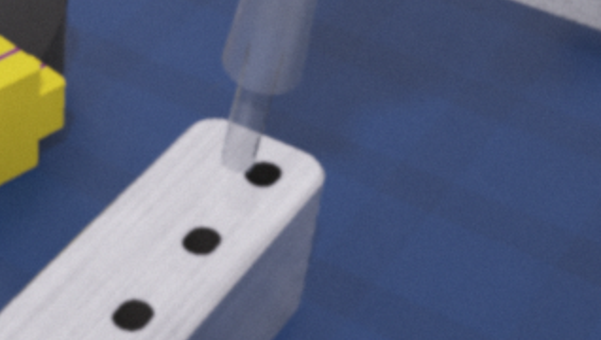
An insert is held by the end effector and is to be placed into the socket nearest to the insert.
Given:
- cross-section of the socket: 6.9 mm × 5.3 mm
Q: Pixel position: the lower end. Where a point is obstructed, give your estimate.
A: [236, 160]

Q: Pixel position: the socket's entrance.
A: [201, 240]

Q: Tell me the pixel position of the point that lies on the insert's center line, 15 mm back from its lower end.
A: [260, 71]

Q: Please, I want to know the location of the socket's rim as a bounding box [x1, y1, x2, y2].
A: [181, 226, 222, 255]

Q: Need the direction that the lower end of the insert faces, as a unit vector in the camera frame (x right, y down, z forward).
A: [-0.10, 0.80, 0.59]

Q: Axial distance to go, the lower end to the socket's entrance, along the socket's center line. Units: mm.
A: 16.7 mm

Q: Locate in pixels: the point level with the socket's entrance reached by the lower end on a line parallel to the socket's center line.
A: [224, 247]

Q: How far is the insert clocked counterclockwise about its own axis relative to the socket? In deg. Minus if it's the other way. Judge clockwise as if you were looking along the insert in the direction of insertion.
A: +28

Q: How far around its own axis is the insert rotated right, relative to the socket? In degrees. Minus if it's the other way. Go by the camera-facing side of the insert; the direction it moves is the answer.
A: +28

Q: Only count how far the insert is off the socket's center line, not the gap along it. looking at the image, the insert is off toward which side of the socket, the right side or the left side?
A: the right side

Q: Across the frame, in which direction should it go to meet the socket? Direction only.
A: left

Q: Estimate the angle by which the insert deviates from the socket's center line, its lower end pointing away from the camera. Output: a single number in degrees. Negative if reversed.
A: -4

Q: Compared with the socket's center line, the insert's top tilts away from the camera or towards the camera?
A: Away

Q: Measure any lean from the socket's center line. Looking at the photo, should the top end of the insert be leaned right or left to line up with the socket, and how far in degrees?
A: Left, 5°

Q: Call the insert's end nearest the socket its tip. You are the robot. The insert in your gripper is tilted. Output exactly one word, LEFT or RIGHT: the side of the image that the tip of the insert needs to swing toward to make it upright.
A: RIGHT
